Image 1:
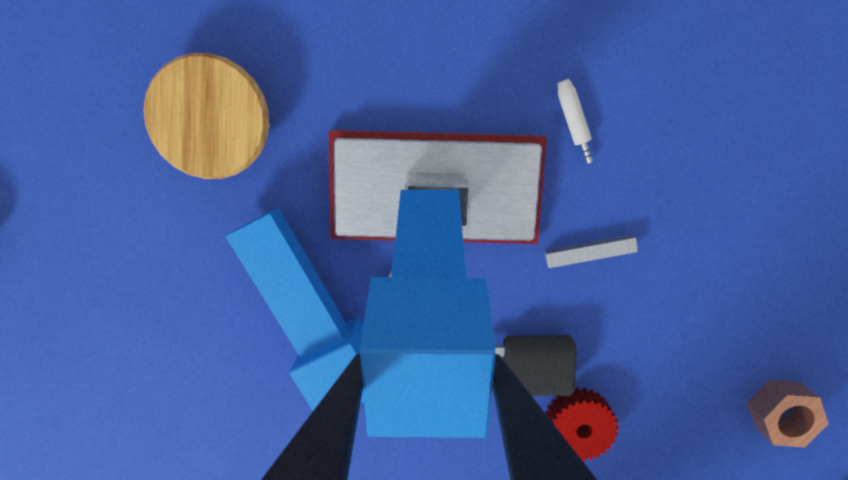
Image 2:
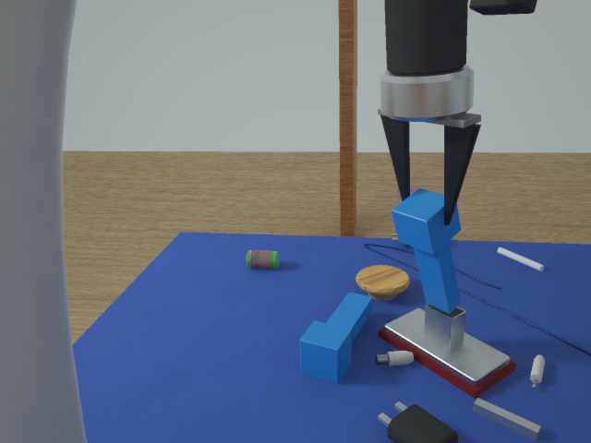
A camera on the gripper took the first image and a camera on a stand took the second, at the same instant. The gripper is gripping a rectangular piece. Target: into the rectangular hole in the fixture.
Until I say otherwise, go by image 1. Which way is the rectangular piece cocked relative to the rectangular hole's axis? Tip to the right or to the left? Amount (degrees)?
1° right
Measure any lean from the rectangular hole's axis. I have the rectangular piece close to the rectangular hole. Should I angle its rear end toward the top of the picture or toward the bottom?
Top
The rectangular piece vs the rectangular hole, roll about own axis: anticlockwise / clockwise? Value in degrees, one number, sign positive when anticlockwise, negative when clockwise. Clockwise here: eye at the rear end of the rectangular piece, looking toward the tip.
2
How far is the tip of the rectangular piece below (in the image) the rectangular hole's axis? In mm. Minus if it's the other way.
-1.0
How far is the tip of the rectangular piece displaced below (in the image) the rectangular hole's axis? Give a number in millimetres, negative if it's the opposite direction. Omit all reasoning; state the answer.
-1.0
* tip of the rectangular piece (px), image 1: (429, 206)
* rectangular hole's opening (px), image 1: (437, 206)
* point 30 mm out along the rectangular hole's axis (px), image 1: (439, 218)
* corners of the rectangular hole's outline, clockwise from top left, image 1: (407, 186), (468, 187), (466, 225), (407, 224)
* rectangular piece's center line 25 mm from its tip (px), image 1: (429, 231)
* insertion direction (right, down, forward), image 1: [0.00, -0.26, 0.97]
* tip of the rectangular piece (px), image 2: (443, 302)
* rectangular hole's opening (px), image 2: (445, 308)
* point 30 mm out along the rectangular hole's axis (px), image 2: (447, 283)
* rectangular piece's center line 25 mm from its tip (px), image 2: (439, 285)
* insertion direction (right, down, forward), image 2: [0.04, 0.93, 0.36]
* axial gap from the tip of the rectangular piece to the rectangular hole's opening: 4.3 mm
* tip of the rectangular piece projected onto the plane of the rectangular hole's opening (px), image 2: (442, 306)
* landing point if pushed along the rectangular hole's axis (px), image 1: (429, 204)
